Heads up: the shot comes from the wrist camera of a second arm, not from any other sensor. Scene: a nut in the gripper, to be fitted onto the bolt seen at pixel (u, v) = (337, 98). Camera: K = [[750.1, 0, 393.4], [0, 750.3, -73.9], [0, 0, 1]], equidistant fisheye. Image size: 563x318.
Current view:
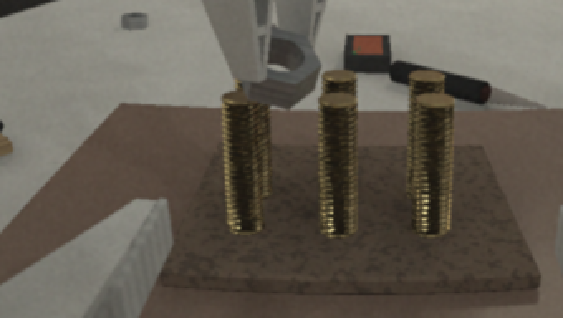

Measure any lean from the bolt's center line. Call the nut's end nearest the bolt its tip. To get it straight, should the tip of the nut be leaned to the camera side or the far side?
Lean it 29° to the camera side.

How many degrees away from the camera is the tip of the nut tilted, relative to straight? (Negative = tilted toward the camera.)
29°

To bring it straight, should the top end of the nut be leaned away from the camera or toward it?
Lean it 29 degrees away from the camera.

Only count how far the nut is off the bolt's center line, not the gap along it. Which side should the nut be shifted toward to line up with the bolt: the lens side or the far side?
the far side

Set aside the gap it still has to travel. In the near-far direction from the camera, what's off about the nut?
It's too near the camera.

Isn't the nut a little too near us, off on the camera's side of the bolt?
Yes

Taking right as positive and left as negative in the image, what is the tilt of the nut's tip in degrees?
-11°

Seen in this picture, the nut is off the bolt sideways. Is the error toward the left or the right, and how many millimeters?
Toward the left, 15 mm

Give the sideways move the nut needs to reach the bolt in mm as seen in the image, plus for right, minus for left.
+15 mm

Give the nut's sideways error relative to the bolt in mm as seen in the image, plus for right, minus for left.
-15 mm
